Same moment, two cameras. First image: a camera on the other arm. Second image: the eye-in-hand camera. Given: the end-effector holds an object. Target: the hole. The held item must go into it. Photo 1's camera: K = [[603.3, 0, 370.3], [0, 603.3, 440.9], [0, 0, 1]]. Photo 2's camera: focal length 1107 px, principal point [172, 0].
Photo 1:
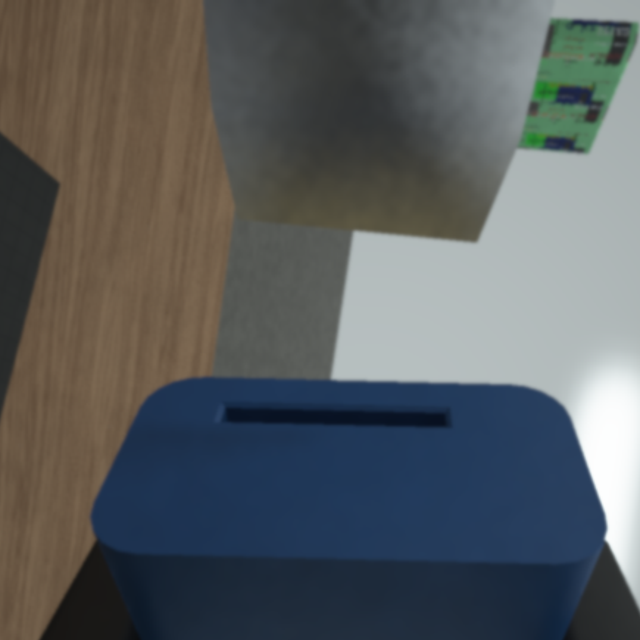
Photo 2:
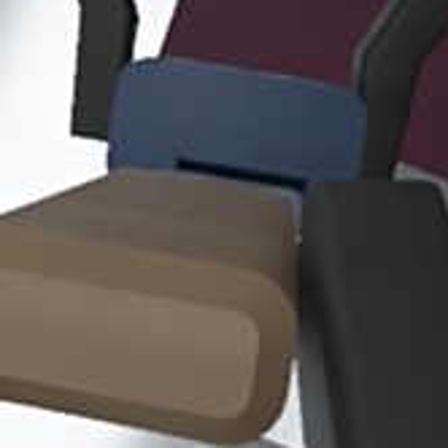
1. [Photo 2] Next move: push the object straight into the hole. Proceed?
Not yet. Swing the object's rear end 4° right and 2° down in the image, pivoting on its tip. Move the object 2.3 mm right and 1.4 mm down in the image. Then guide it straight in.

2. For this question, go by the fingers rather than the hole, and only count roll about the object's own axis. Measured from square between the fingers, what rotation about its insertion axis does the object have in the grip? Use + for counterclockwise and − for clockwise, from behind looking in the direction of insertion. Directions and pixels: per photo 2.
-9°

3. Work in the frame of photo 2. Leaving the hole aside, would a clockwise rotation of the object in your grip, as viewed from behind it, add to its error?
Yes
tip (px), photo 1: [358, 229]
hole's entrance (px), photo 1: [334, 414]
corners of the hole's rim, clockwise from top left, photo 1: [224, 404], [445, 409], [447, 424], [219, 419]
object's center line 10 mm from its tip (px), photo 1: [370, 89]
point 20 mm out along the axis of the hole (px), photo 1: [328, 222]
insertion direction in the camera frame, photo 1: [-0.02, 0.75, 0.66]
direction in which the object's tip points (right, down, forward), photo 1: [-0.10, 0.72, 0.69]
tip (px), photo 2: [230, 181]
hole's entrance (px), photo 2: [241, 176]
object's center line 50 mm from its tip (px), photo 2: [204, 212]
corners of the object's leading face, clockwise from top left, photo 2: [173, 169], [289, 189], [288, 192], [172, 173]
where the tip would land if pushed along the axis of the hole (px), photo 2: [228, 168]
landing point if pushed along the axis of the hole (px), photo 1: [357, 421]

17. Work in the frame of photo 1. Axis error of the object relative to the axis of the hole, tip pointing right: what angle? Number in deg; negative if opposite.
-4

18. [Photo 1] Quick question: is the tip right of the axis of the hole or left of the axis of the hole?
right

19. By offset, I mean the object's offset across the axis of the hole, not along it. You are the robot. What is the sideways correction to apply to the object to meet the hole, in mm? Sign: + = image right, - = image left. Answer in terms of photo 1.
-2.4 mm
